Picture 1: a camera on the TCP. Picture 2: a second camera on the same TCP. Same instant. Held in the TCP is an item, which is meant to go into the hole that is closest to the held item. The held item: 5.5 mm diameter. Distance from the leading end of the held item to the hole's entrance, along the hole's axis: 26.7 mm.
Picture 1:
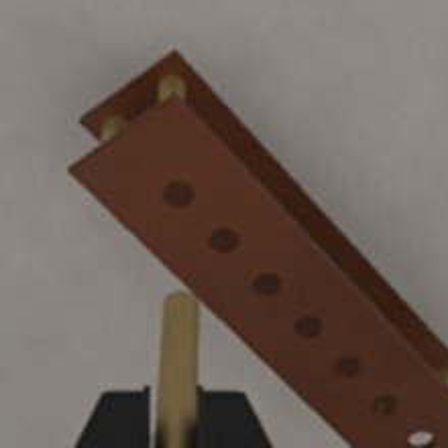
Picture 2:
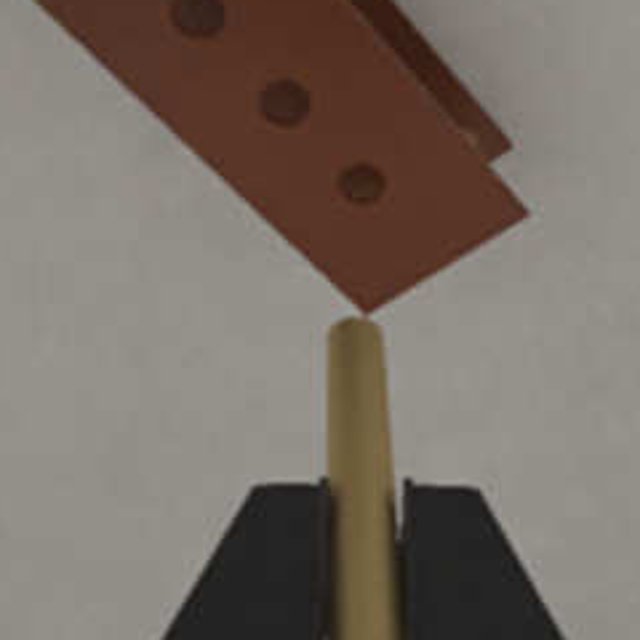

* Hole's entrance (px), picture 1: [178, 194]
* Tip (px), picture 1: [181, 304]
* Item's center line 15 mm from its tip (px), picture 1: [177, 394]
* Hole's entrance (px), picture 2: [361, 184]
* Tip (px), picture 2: [355, 338]
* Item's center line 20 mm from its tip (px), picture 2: [361, 502]
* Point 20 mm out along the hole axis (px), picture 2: [361, 289]
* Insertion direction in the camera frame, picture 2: [0.00, -0.57, 0.82]
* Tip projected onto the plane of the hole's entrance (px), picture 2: [357, 189]
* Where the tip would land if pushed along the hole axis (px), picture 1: [181, 191]
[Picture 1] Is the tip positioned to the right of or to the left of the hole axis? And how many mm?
0.6 mm right
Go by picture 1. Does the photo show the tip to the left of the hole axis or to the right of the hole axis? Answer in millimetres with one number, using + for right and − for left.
0.6
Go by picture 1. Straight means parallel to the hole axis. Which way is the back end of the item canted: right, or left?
It's canted left.
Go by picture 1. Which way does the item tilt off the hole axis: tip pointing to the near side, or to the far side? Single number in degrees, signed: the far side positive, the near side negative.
-1
